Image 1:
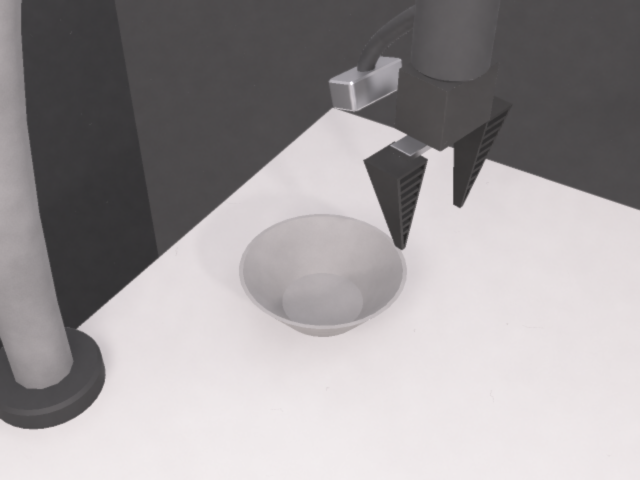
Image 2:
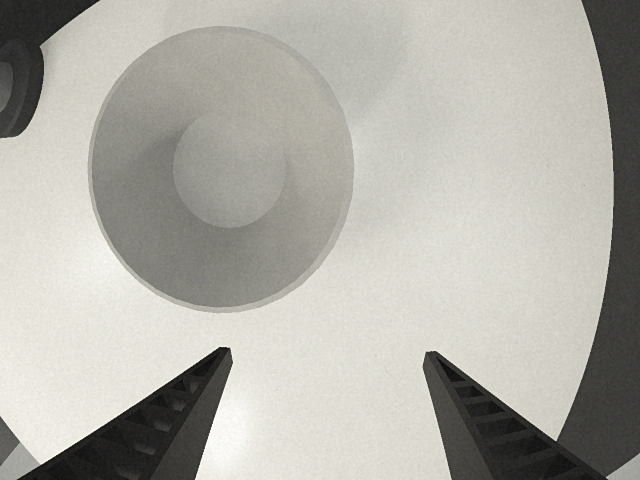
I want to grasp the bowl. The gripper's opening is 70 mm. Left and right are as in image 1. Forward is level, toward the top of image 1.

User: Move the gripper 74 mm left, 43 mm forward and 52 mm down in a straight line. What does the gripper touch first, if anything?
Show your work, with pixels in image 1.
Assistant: Path of the gripper's tip: (429, 225) to (336, 238)
Height above the table: 90 mm to 39 mm
Nothing is in the way.
Answer: Nothing
